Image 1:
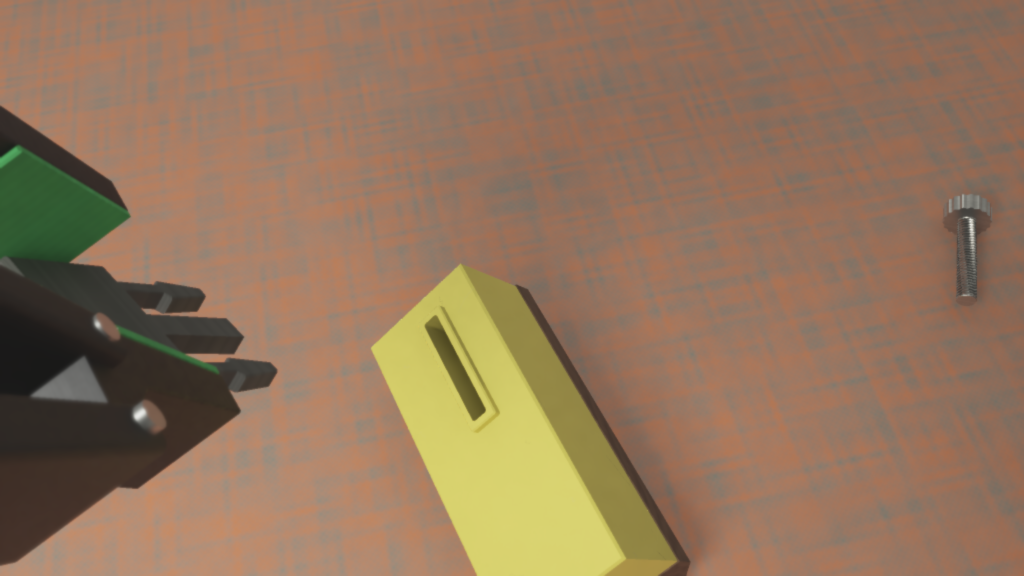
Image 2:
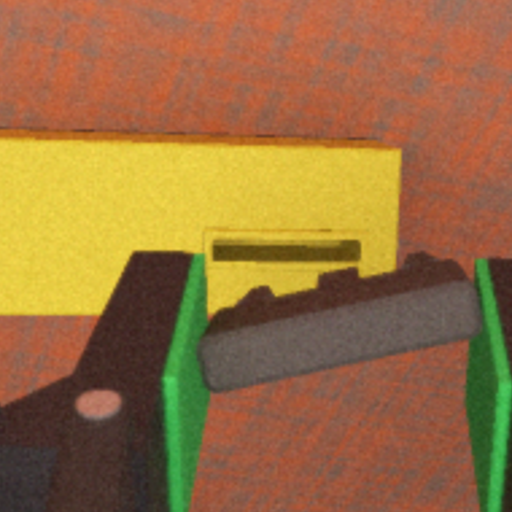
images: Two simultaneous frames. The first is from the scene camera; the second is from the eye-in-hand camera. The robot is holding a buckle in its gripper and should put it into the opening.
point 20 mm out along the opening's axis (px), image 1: (404, 352)
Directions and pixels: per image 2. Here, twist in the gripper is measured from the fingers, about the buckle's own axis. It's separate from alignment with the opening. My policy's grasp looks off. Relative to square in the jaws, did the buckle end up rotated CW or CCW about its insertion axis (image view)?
CCW
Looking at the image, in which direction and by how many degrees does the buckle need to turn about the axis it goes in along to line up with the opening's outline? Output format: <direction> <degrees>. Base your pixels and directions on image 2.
clockwise 15
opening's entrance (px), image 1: (454, 366)
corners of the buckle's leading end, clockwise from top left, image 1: (198, 287), (278, 370), (268, 388), (188, 304)
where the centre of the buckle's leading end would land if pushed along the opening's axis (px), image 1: (440, 387)
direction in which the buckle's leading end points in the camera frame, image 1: [0.49, 0.07, 0.87]
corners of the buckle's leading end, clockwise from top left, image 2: (249, 288), (425, 250), (431, 277), (255, 315)
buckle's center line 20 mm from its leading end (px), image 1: (156, 333)
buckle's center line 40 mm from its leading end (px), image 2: (339, 331)
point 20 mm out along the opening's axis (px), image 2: (302, 267)
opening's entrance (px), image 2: (287, 250)
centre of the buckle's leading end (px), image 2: (340, 282)
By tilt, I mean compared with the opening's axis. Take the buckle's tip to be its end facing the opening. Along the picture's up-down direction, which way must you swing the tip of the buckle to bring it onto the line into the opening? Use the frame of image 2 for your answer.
Upward
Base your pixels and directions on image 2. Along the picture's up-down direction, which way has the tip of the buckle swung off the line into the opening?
Downward
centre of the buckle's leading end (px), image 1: (232, 336)
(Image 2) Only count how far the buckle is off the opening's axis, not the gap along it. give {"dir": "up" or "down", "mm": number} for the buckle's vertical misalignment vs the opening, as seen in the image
{"dir": "up", "mm": 6.6}
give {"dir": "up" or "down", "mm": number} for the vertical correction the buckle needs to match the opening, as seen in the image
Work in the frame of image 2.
{"dir": "down", "mm": 6.6}
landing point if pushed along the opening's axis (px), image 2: (279, 221)
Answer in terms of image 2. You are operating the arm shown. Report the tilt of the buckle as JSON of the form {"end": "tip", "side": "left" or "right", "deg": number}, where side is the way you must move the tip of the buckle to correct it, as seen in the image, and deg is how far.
{"end": "tip", "side": "left", "deg": 11}
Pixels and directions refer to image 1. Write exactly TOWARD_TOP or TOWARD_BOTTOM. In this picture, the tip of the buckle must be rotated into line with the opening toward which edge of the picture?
TOWARD_BOTTOM
